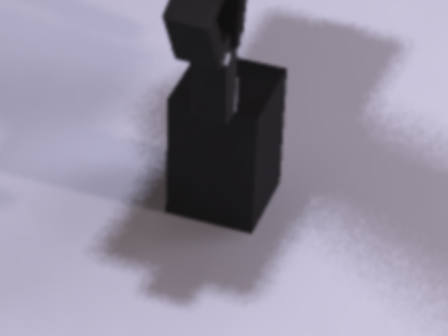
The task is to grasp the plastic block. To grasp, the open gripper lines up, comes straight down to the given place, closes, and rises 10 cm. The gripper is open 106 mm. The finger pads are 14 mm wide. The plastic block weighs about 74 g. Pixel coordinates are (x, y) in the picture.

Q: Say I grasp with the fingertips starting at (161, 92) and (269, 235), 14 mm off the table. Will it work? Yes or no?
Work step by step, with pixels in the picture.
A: Way in: clear.
The fingers overlap it by 45 mm from their tips.
Width at the pads: 52 mm
Once gripped, the pads press on it head-on.
Weight: about 74 g
Center of mass: (225, 141), 1 mm horizontally from the middle of where it's gripped
The pads can hold that.
Answer: Yes
